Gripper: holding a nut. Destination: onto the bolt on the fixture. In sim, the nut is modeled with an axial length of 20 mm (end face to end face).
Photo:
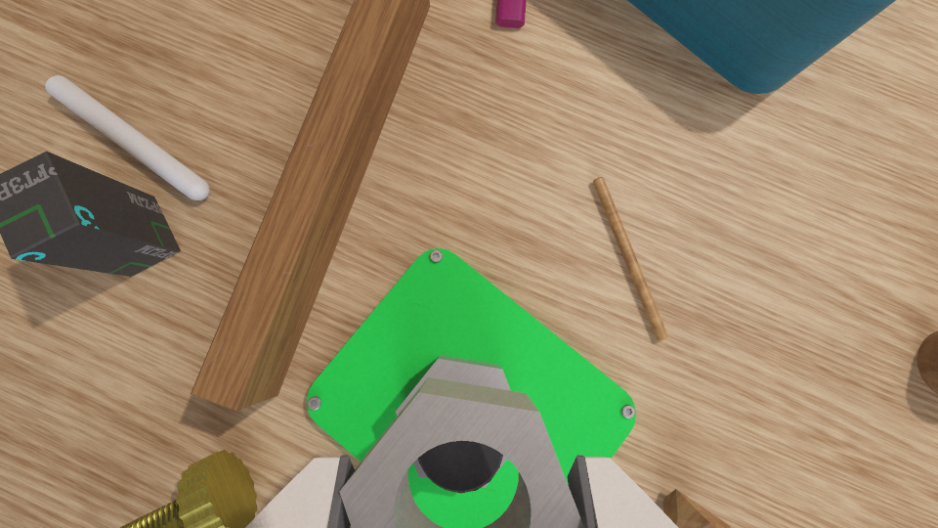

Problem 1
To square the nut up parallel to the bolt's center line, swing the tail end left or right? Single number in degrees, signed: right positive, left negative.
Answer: +0.5

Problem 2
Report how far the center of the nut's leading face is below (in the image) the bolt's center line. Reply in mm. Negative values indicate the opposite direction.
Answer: +0.5

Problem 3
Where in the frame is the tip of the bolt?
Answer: (460, 447)

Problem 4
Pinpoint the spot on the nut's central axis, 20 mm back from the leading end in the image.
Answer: (462, 510)

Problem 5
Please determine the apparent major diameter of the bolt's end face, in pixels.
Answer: 86 px

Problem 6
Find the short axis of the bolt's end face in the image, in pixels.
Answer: 82 px

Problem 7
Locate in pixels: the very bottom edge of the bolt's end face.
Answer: (460, 490)

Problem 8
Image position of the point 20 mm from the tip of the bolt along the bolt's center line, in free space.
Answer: (460, 470)

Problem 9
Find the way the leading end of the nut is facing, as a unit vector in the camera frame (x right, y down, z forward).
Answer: [0.00, 0.11, 0.99]

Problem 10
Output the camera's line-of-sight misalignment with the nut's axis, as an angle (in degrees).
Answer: 18.0 degrees

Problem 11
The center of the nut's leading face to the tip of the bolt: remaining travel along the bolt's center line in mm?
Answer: Can't tell exactly when looking along the axis: roughly 13 to 27 mm. A side view would settle it.

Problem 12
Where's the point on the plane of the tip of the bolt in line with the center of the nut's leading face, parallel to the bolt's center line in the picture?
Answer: (463, 449)
